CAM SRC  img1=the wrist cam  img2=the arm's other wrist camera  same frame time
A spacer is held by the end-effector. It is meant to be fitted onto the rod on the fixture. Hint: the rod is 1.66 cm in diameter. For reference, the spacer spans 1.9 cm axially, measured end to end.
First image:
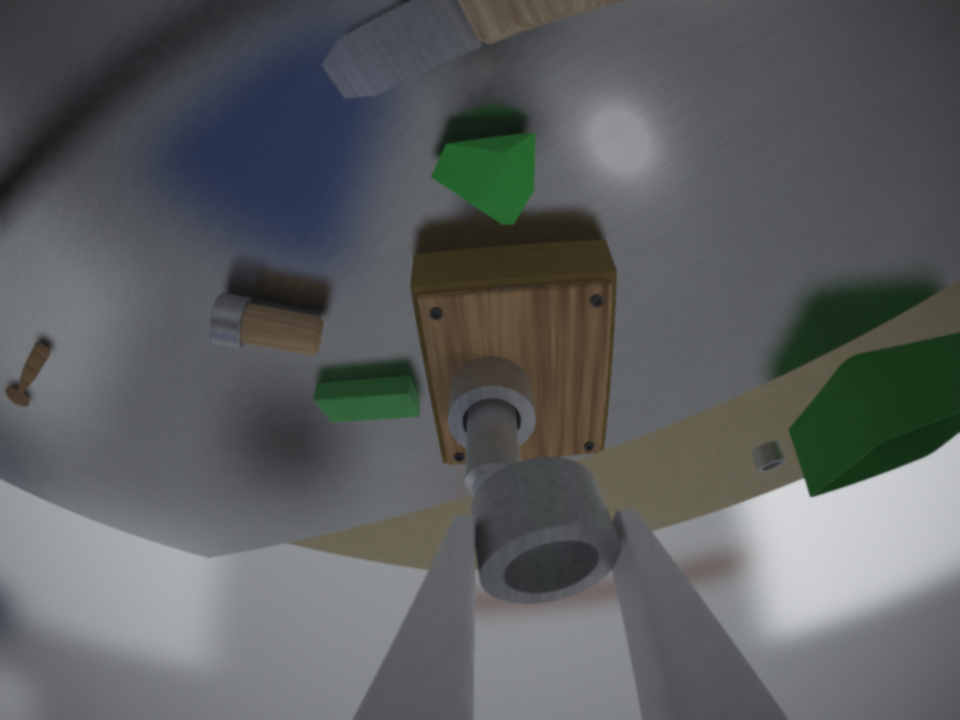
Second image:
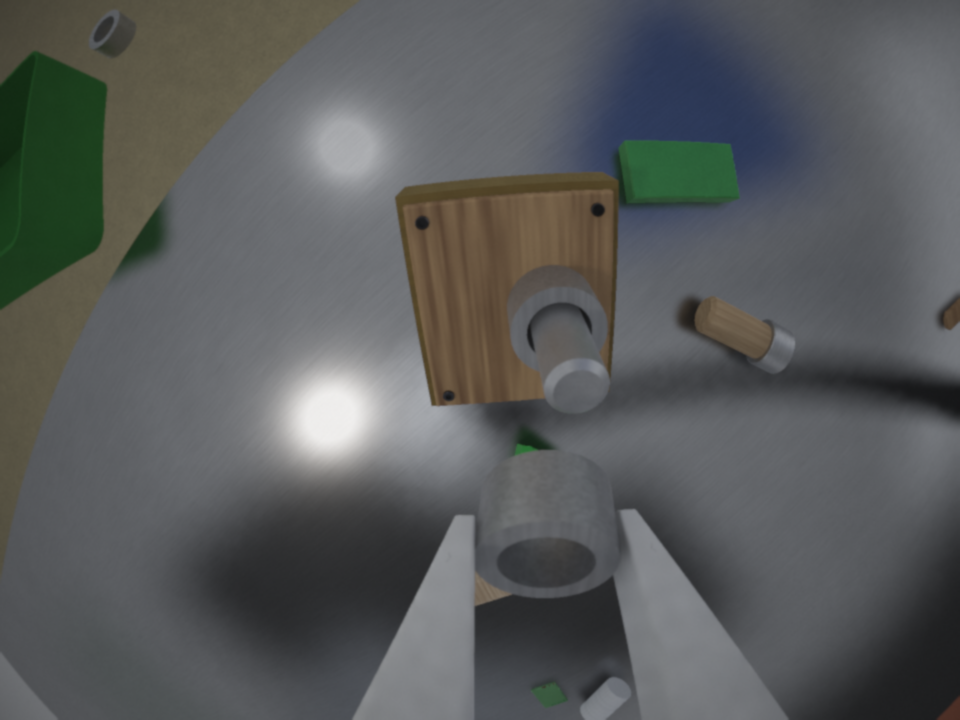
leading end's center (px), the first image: [534, 502]
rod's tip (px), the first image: [493, 488]
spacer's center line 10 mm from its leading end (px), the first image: [543, 536]
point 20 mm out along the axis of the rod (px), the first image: [495, 545]
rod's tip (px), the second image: [578, 391]
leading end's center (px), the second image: [546, 495]
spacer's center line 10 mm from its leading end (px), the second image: [546, 530]
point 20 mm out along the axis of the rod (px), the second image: [595, 448]
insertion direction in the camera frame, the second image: [0.00, -0.52, 0.85]
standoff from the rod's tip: 18.8 mm
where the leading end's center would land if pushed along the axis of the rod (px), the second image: [538, 440]
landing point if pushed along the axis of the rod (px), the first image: [527, 448]
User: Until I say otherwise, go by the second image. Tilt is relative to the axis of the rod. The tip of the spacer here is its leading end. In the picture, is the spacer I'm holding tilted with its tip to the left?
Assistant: No
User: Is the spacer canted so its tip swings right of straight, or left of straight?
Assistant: Right
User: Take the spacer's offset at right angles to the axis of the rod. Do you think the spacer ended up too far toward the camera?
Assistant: No
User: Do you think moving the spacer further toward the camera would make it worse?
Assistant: No
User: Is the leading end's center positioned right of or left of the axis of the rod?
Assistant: left
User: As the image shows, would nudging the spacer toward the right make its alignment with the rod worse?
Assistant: No
